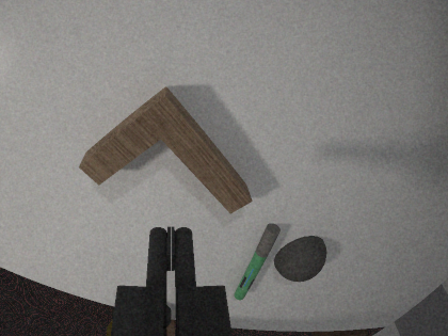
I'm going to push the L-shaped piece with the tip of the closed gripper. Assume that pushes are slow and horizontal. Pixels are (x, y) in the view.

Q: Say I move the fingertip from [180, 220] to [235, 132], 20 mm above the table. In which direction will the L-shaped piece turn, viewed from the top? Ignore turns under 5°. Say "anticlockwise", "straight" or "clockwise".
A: anticlockwise
